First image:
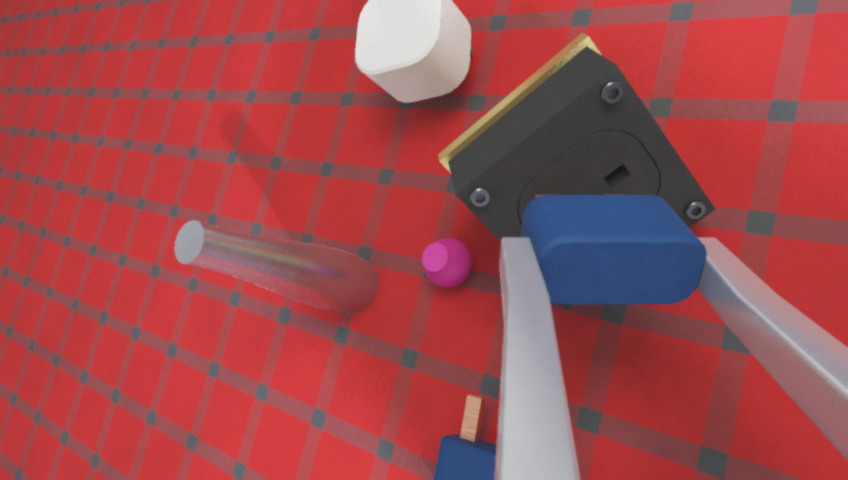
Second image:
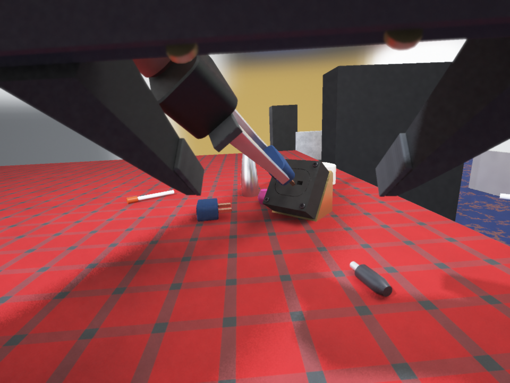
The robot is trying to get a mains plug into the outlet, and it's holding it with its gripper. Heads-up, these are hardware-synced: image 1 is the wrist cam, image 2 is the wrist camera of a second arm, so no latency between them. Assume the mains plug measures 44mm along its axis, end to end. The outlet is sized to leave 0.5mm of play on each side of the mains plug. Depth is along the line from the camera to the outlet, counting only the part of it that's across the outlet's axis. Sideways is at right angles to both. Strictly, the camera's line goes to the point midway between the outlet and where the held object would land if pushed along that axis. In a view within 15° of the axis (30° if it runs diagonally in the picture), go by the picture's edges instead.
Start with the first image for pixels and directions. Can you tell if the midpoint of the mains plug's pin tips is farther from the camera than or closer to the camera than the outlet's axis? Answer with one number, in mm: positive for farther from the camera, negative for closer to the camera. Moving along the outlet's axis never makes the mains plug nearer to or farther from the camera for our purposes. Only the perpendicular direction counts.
-3

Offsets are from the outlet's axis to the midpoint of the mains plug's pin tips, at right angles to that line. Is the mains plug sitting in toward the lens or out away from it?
in

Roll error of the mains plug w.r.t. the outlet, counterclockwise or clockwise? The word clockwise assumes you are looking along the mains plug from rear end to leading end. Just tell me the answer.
Clockwise

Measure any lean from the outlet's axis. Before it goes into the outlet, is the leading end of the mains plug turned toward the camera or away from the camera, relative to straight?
away

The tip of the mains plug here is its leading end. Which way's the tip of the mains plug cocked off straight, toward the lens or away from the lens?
Away

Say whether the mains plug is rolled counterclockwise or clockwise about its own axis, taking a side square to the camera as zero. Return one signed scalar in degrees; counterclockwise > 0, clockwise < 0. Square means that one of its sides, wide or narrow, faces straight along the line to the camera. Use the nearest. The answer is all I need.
-33

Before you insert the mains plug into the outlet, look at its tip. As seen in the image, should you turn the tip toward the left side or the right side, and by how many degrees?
The left side, 2 degrees

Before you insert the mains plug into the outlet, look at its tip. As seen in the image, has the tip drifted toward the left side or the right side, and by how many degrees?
The right side, 2 degrees
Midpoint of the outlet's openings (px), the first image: (588, 197)
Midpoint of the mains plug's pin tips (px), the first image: (578, 199)
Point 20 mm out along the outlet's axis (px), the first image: (609, 226)
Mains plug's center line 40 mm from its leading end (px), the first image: (616, 266)
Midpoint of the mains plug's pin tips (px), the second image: (289, 177)
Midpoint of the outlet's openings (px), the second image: (291, 181)
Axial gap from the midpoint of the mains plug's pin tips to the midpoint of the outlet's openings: 3 mm
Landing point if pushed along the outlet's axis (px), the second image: (290, 178)
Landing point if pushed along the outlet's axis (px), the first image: (575, 195)

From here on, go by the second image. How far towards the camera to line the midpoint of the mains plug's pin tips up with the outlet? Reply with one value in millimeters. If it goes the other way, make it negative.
4

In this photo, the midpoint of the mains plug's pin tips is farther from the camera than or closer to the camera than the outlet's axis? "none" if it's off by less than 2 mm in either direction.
Farther
